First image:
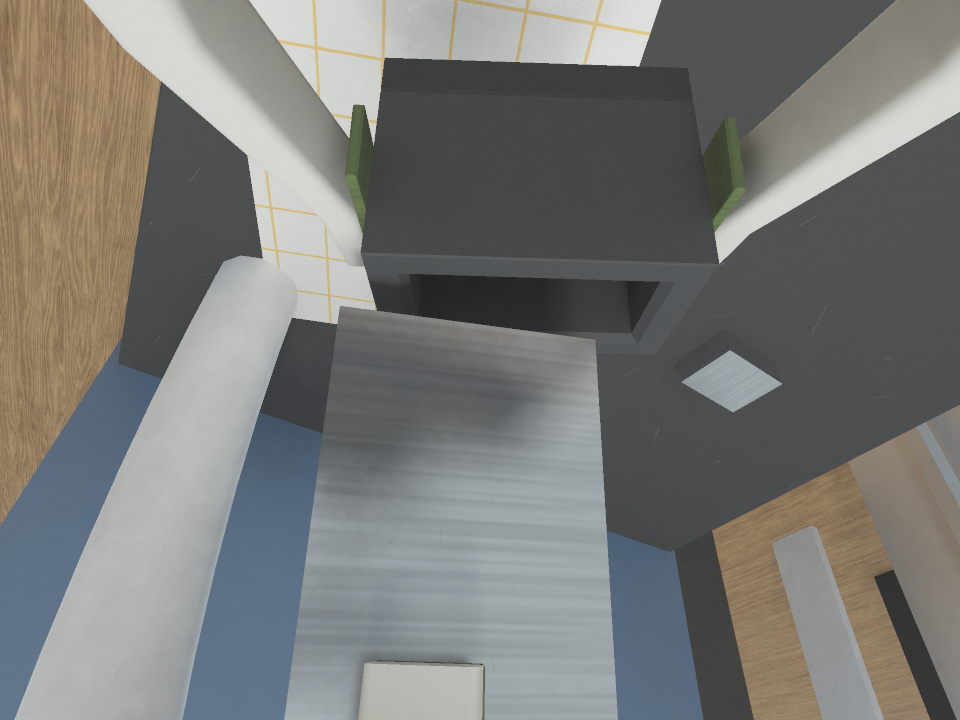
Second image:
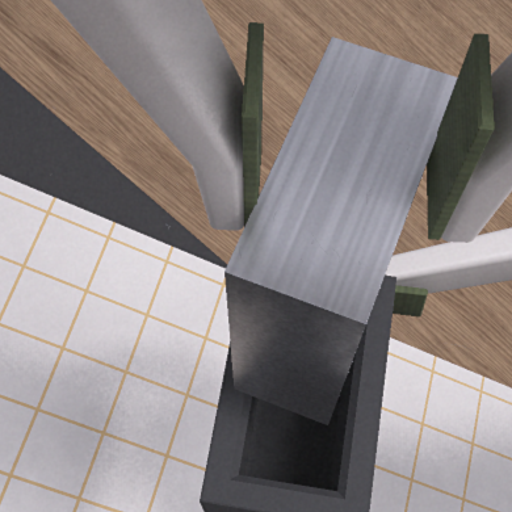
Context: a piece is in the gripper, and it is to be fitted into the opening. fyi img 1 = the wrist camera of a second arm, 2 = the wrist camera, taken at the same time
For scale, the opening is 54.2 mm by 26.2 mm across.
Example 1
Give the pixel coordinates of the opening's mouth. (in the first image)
[529, 312]
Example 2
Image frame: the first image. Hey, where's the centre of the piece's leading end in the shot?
[460, 348]
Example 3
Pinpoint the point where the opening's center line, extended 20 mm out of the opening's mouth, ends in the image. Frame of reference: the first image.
[530, 393]
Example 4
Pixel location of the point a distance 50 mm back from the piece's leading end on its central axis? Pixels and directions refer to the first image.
[450, 586]
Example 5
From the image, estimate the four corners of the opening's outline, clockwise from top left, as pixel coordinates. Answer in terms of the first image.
[407, 278], [663, 286], [631, 340], [417, 333]
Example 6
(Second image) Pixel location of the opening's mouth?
[303, 382]
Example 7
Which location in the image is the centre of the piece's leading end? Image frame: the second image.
[317, 316]
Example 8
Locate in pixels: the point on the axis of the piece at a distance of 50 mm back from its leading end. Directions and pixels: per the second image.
[335, 227]
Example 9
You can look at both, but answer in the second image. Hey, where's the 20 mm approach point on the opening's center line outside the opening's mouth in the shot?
[308, 359]
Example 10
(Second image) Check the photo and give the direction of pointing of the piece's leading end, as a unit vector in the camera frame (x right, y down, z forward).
[-0.01, 0.35, 0.94]
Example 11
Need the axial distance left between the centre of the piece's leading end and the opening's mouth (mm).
10 mm
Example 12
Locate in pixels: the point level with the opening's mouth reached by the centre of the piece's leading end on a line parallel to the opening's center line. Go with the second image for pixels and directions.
[314, 329]
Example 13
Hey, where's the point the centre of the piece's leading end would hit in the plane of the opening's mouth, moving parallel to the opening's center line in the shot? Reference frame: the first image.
[462, 308]
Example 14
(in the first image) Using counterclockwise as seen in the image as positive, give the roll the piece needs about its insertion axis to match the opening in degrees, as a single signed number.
12.4
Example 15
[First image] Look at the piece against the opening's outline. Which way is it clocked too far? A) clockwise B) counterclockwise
A
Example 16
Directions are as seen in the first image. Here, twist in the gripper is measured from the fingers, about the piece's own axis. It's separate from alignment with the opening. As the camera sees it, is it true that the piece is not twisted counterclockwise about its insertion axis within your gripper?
Yes
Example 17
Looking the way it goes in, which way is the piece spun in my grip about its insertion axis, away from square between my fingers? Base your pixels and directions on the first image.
Clockwise
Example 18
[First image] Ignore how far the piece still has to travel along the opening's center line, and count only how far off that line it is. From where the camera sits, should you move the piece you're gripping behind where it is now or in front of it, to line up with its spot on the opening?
Behind
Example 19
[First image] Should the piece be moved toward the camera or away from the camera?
away from the camera
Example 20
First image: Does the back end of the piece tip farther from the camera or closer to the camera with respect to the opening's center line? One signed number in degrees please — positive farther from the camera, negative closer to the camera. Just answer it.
0.0
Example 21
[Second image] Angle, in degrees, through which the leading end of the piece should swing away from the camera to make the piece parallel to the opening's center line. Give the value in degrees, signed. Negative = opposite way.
0.0
